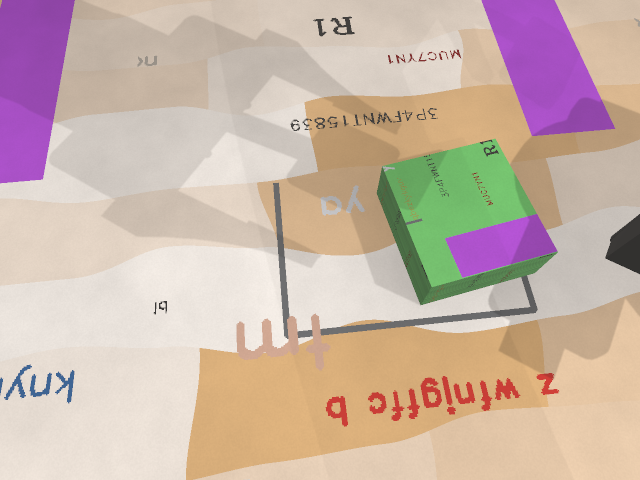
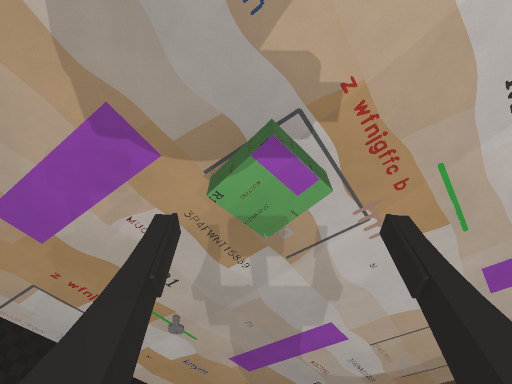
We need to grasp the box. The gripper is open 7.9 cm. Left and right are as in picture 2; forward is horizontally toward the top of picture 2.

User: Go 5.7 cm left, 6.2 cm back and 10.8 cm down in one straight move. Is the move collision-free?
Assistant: No.
